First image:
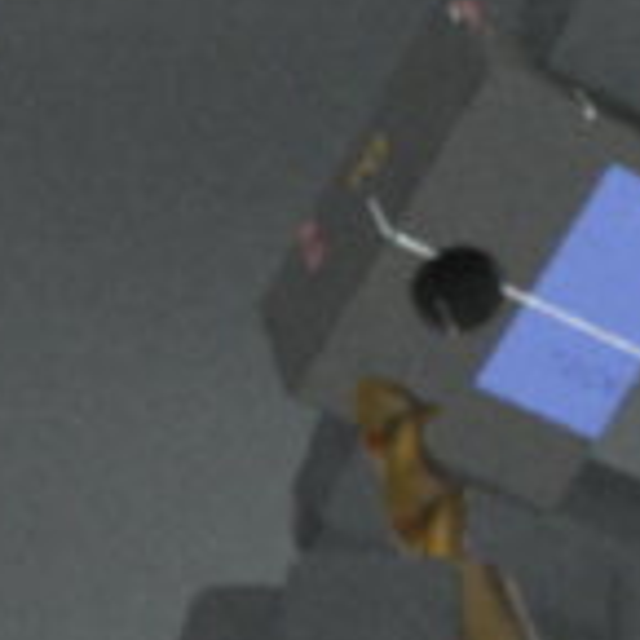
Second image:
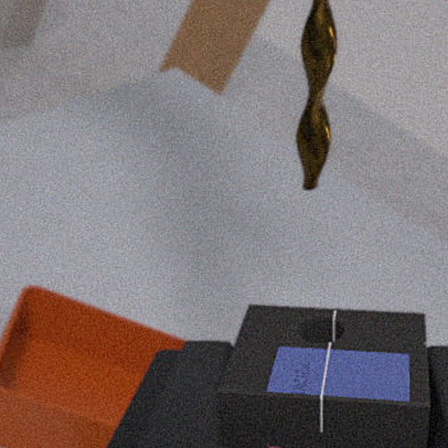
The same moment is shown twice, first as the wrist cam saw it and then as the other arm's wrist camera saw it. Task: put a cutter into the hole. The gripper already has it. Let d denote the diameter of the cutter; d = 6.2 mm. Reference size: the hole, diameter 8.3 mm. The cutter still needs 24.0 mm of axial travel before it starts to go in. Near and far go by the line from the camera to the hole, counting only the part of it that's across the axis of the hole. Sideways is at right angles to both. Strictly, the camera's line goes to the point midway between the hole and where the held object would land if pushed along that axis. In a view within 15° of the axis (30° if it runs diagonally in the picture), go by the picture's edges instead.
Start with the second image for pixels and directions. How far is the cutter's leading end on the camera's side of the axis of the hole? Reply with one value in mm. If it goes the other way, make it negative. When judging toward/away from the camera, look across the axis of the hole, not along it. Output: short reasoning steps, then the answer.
The second image: leading end at (310, 185), hole at (321, 330)
The first image: leading end at (391, 400), hole at (457, 290)
Let g be the gap along the axis, d the offset away from the second image's camera, and s the offset to the right in the second image
s ≈ -1.7 mm
In the second image it looks 25.8 mm out along the axis: 0.84 g + 0.55 d = 25.8
In the first image it looks 5.1 mm out along the axis: 0.46 g - 0.67 d - 0.58 s = 5.1
Solving: g = 24.0 mm, d = 10.3 mm
Answer: -10.3
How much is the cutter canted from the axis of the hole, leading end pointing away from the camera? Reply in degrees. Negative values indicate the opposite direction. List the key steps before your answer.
Leading end at (310, 185)
20 mm back along its center line: (317, 70)
If it were straight, that would be at (308, 72)
The difference has a component of 2.2 px farther from the camera
At about 1.37 px/mm, that's 2.2 / 1.37 = 1.6 mm
Its rear end leans asin(1.6 / 20) = 5° that way, so its leading end points closer to the camera
Answer: -5
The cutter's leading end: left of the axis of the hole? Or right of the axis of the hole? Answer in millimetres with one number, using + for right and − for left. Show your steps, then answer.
Leading end at (310, 185), hole at (321, 330)
Gap along the axis ≈ 24.0 mm
Pushed straight in, it lands at (312, 301)
Its miss has a component of 9.1 px left
Scale that way ≈ 5.31 px/mm
Offset = 9.1 / 5.31 = 1.7 mm
Answer: -1.7
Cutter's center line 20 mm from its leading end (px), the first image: (432, 508)
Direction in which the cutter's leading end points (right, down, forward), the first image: [-0.12, -0.32, 0.94]
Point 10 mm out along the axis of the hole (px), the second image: (321, 282)
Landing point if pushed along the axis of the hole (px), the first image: (338, 270)
